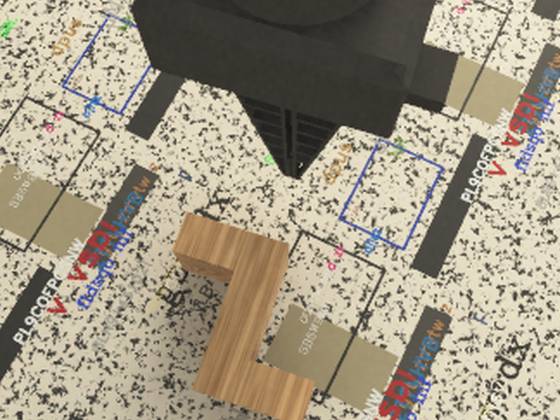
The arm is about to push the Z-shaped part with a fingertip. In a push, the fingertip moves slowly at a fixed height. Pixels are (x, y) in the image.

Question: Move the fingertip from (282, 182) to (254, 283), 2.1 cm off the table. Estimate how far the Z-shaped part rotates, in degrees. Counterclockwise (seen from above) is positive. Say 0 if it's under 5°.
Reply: 0
